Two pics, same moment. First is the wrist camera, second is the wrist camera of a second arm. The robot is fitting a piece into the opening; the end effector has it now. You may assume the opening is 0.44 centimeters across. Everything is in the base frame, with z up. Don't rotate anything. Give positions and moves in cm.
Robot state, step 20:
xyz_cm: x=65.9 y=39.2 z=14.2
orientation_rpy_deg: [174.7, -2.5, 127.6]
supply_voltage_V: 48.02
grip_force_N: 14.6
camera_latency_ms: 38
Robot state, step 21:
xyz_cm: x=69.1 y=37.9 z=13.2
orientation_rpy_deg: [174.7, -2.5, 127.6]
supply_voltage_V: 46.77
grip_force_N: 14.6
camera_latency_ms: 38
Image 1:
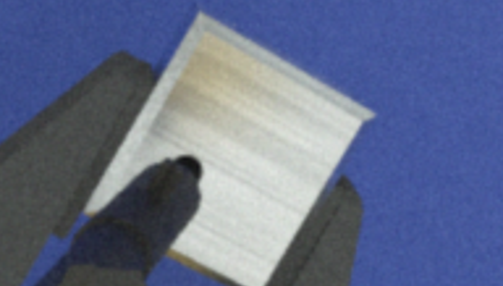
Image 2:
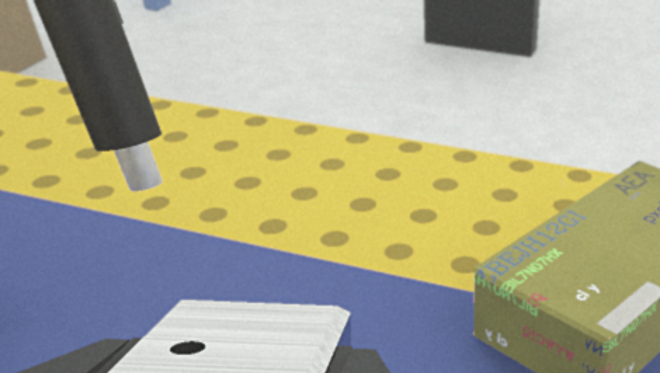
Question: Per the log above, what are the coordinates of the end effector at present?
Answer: x=69.1 y=37.9 z=13.2

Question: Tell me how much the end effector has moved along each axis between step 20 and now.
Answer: x=3.2 y=-1.3 z=-1.0
